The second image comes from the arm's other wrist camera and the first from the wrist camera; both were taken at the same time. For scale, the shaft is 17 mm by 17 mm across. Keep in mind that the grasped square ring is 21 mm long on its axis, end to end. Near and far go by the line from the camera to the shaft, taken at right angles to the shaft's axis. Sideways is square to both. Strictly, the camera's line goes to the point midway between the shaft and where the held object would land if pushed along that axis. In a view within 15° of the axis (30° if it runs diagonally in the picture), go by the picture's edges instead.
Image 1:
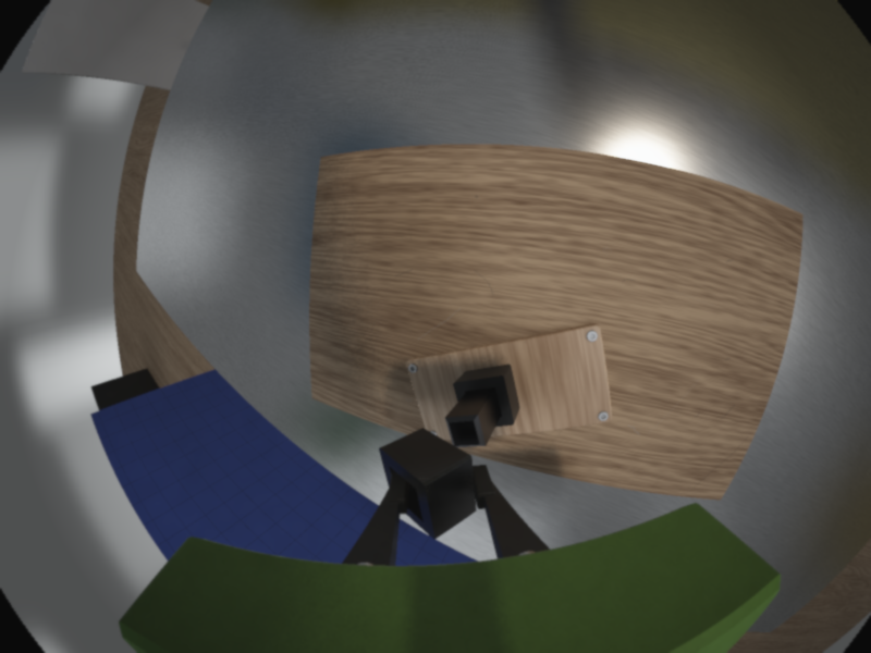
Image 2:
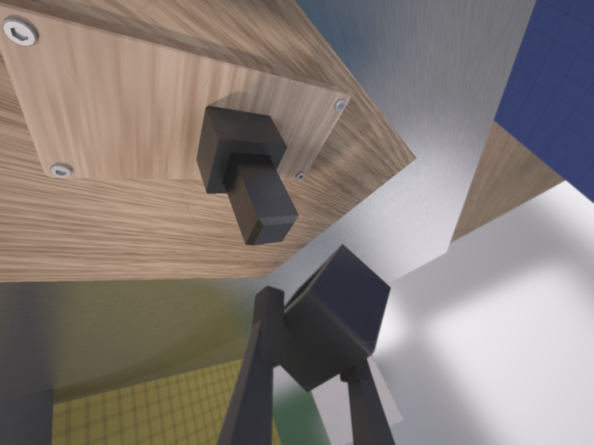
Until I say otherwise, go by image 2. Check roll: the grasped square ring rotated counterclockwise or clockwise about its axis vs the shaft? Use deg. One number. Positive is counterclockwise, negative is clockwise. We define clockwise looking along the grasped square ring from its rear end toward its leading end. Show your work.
Across its leading end, its midline runs from (278, 312) to (328, 262)
Matched to the shaft, that would run from (283, 306) to (324, 268)
So it's rolled about 12° clockwise
So: -12

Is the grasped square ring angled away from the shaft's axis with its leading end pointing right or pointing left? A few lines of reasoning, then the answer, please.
Leading end at (301, 289)
10 mm back along its center line: (324, 311)
If it were straight, that would be at (314, 319)
The difference has a component of 12.5 px right
At about 3.17 px/mm, that's 12.5 / 3.17 = 3.9 mm
Its rear end leans asin(3.9 / 10) = 23° that way, so its leading end points left
So: Left

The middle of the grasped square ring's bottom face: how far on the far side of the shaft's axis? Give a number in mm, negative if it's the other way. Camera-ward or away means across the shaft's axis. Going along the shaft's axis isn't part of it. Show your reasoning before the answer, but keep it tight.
Image 2: leading end at (301, 289), shaft at (273, 234)
Image 1: leading end at (448, 469), shaft at (463, 433)
Let g be the gap along the axis, d the offset away from image 2's camera, and s the offset to the right in image 2
s ≈ 1.3 mm
In image 2 it looks 20.3 mm out along the axis: 0.89 g + 0.46 d = 20.3
In image 1 it looks 3.2 mm across the axis (right is positive): -0.97 d - 0.25 s = 3.2
Solving: g = 24.7 mm, d = -3.6 mm
So: -3.6

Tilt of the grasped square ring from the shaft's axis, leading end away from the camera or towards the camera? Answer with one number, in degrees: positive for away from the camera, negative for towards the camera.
-18

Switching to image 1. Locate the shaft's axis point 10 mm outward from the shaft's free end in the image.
(456, 444)

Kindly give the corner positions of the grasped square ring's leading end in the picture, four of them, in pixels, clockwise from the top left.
(421, 426), (472, 455), (476, 512), (431, 480)

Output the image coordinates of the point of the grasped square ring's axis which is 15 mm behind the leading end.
(419, 486)

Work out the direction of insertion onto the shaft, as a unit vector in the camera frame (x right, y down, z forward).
[0.37, -0.20, 0.91]

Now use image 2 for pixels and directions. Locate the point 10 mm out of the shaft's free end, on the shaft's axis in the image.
(283, 256)

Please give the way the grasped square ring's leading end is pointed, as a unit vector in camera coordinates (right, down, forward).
[-0.73, -0.67, 0.11]

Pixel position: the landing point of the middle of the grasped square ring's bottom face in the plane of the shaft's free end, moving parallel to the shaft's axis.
(275, 228)

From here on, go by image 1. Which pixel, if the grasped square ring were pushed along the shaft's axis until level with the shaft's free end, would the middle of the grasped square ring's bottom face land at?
(467, 440)
